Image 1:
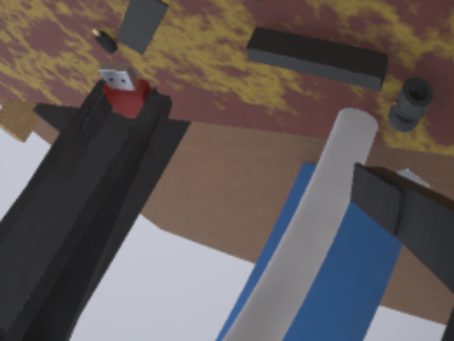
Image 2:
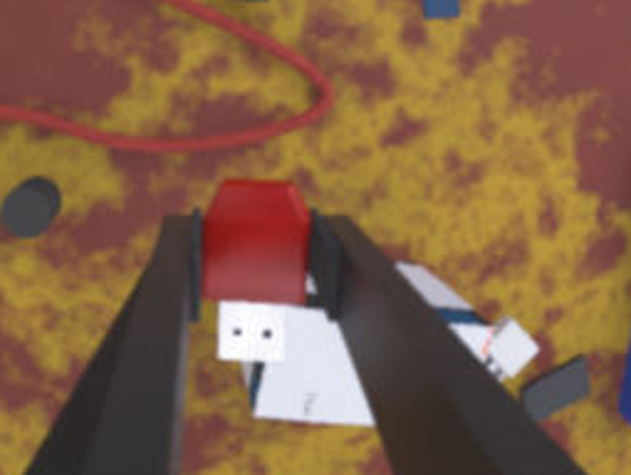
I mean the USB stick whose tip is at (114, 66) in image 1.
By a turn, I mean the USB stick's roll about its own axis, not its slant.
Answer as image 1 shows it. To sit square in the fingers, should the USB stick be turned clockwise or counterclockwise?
Clockwise

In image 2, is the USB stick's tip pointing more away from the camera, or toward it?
Away

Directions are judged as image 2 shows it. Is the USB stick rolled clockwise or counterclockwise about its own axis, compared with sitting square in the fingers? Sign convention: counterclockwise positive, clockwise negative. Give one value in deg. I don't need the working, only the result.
-8
